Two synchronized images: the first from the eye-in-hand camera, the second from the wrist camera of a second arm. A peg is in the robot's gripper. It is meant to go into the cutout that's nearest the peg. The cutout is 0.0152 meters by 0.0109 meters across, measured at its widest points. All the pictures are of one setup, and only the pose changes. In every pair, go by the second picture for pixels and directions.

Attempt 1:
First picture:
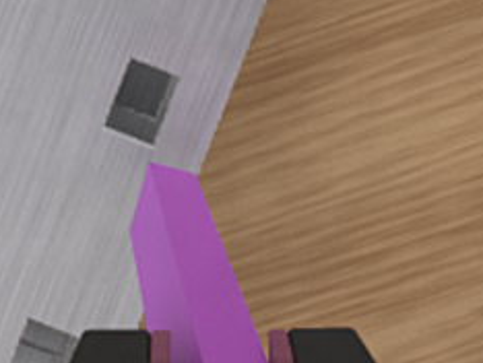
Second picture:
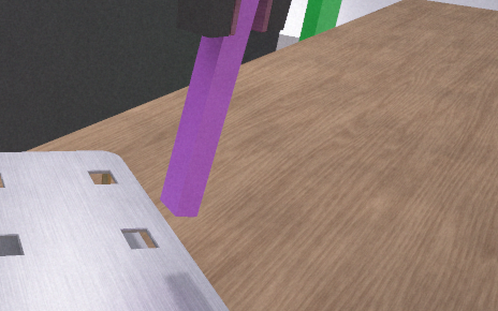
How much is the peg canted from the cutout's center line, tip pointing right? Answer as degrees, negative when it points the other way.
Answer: -5
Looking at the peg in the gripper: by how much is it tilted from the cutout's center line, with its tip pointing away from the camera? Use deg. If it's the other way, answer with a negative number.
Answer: -3
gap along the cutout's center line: 18.7 mm

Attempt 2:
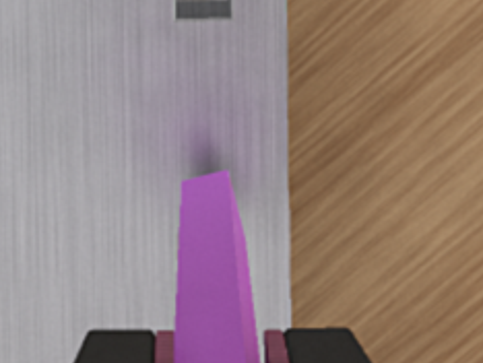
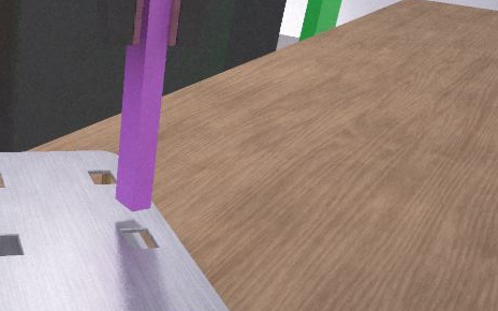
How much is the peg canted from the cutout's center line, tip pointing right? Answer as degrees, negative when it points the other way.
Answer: 2
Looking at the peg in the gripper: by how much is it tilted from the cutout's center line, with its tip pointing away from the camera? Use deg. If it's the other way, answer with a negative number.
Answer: -2
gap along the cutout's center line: 7.0 mm
